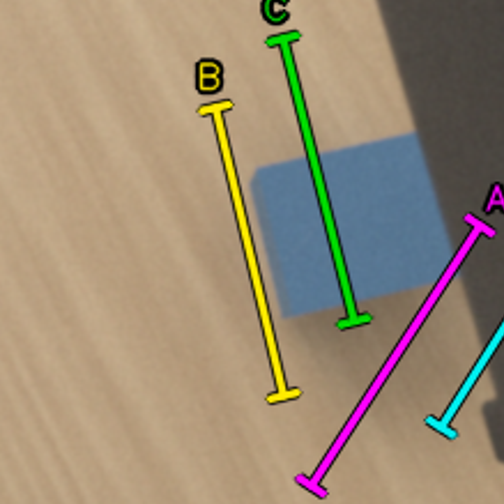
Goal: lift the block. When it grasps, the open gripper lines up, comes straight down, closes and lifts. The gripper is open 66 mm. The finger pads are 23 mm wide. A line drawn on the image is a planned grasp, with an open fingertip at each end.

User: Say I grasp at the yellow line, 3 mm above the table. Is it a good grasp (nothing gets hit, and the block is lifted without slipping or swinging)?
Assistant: Yes
